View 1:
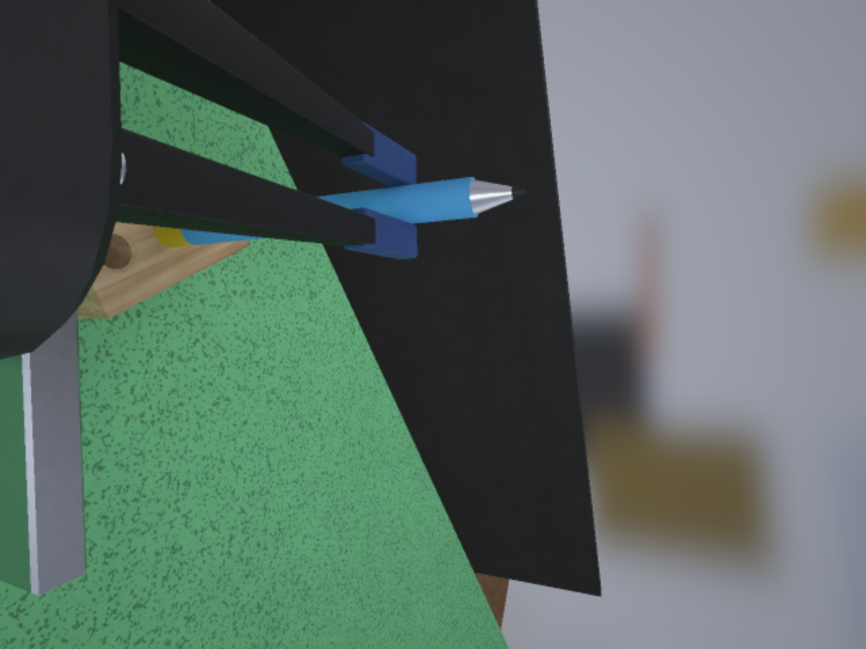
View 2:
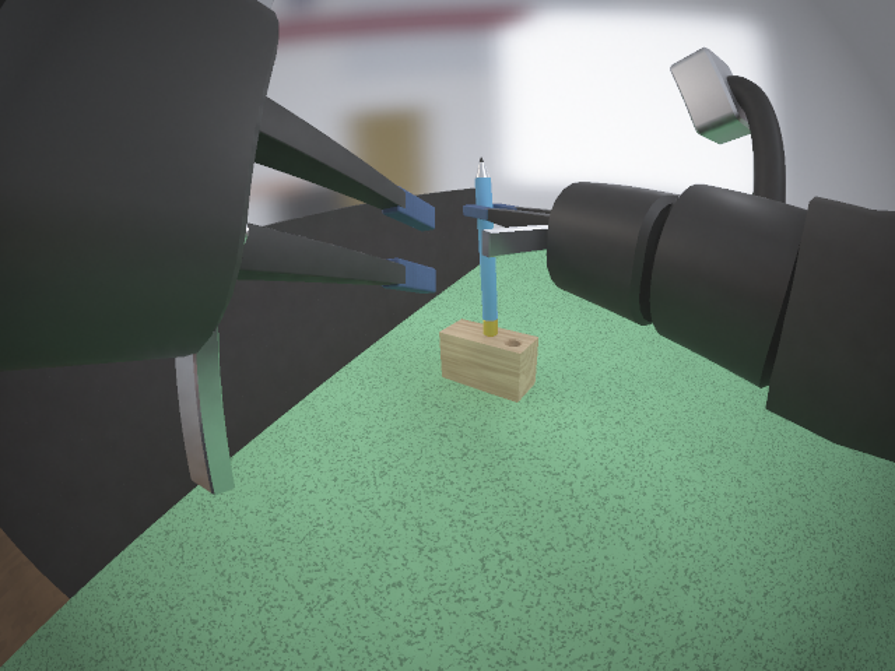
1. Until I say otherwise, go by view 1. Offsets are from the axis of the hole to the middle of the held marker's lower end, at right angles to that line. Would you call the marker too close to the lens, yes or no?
No
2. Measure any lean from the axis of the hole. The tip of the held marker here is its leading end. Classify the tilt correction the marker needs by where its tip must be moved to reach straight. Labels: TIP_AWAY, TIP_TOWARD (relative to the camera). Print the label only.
TIP_AWAY
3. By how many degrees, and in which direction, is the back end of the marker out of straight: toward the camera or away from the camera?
3°, away from the camera
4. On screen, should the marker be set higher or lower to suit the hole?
lower
